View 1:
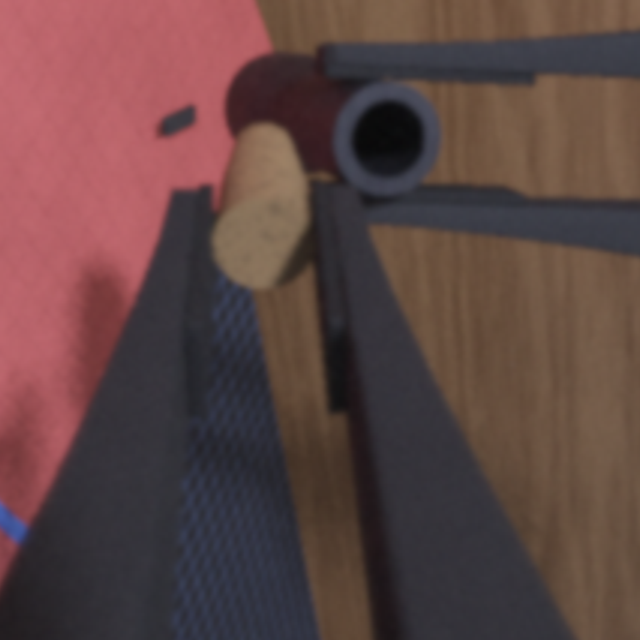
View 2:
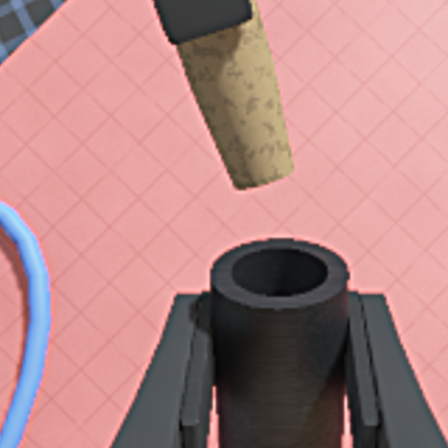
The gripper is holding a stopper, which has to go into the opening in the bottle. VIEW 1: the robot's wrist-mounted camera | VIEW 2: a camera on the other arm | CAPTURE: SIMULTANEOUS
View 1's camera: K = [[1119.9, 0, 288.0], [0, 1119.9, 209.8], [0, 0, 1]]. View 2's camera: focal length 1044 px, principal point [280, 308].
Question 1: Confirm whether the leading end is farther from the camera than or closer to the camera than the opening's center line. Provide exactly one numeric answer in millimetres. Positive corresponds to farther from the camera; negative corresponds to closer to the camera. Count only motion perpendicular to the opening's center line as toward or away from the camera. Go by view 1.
-22
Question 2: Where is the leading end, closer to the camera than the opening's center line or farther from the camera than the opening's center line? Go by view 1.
closer
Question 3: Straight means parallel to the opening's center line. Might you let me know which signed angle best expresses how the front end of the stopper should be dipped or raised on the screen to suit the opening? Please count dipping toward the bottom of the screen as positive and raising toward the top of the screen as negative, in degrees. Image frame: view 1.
+20°
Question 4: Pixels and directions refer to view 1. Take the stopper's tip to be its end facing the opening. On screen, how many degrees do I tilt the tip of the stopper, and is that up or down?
20°, down
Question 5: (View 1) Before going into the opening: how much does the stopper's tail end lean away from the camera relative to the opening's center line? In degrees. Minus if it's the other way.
-7
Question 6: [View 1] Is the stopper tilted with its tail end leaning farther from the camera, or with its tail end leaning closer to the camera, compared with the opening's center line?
closer
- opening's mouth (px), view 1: [388, 139]
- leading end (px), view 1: [262, 152]
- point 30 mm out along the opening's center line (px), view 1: [459, 159]
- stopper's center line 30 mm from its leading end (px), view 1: [264, 233]
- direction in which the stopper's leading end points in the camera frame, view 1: [-0.03, -0.43, 0.90]
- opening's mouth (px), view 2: [279, 271]
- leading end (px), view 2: [264, 178]
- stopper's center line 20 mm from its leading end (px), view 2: [226, 56]
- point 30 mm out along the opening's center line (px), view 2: [278, 68]
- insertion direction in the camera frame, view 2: [0.00, 0.84, 0.53]
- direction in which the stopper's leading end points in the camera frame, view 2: [0.29, 0.90, 0.32]
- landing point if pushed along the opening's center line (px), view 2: [264, 198]
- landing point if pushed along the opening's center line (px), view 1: [257, 150]
